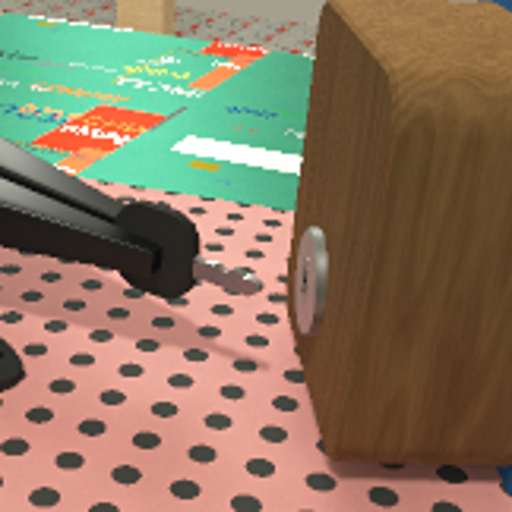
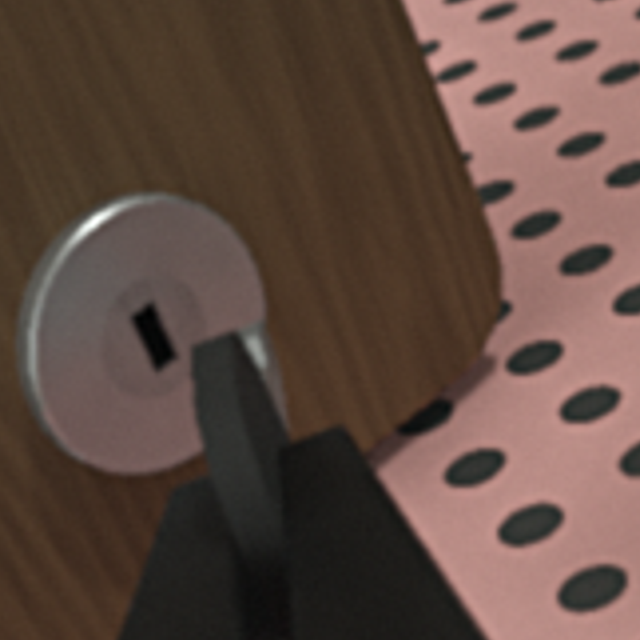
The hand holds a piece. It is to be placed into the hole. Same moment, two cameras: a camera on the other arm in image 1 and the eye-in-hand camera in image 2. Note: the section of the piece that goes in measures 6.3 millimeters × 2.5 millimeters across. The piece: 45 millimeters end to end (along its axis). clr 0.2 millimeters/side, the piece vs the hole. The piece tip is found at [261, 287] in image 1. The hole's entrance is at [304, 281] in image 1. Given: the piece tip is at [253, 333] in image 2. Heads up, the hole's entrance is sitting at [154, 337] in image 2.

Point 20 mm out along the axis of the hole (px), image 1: [227, 279]
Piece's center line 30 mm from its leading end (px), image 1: [163, 252]
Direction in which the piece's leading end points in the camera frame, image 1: [0.82, 0.34, -0.46]
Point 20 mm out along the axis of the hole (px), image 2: [271, 374]
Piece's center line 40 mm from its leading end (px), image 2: [277, 548]
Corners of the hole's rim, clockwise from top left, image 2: [129, 316], [152, 300], [178, 357], [155, 374]
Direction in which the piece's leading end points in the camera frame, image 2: [0.09, -0.41, 0.91]
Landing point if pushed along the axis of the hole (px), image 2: [185, 313]
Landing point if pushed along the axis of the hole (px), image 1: [307, 289]
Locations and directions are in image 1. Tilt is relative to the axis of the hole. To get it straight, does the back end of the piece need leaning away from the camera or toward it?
Toward the camera
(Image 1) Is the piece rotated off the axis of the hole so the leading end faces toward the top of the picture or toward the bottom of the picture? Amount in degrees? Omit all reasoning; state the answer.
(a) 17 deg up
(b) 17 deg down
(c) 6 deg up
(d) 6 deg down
b
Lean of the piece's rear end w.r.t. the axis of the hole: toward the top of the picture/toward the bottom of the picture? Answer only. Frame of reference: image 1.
Up
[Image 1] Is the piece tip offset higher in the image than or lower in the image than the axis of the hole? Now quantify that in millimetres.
Lower, 2 mm
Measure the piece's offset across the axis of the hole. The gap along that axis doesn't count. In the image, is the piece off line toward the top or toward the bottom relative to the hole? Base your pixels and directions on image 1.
Toward the bottom
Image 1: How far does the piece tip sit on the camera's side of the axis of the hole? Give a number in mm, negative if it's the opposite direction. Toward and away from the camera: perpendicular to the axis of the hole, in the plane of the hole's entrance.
4
